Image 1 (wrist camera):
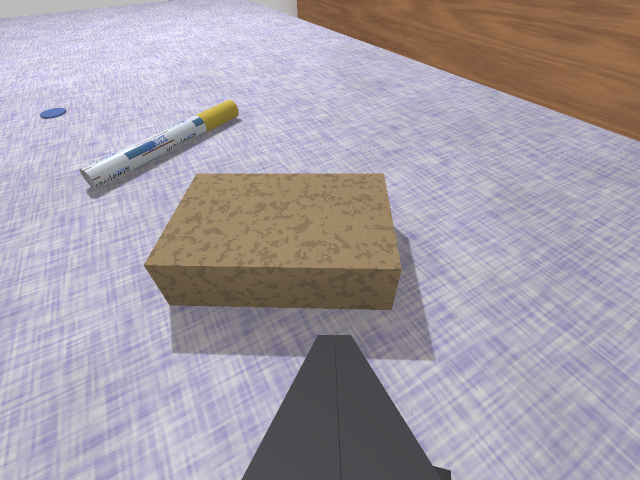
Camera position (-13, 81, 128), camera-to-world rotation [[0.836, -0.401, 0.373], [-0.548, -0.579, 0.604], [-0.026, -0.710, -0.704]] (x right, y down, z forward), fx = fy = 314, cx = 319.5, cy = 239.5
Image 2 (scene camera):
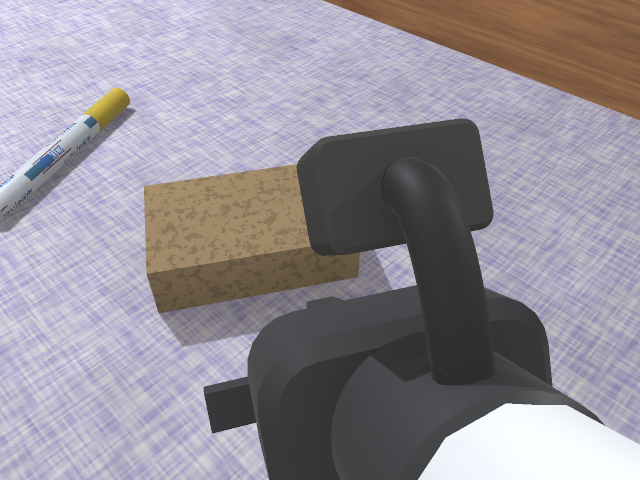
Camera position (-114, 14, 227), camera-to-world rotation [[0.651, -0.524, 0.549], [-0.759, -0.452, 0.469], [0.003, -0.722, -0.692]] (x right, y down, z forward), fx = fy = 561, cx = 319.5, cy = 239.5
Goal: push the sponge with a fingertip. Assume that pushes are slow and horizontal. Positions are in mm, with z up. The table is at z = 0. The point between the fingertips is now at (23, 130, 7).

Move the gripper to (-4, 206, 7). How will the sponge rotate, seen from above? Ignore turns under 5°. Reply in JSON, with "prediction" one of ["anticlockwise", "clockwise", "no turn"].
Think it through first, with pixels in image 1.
The push goes from (334, 346) to (209, 259).
In image 1, it goes mostly left.
The center of mass is at (284, 234). Projected to the push's height, it's at (285, 245).
The push's line passes below the center of mass.
Pushing left, below the center of mass, turns it clockwise.
Answer: {"prediction": "clockwise"}

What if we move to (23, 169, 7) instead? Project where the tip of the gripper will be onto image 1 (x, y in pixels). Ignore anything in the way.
(288, 283)

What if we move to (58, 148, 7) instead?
(371, 279)

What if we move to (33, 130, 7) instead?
(354, 333)
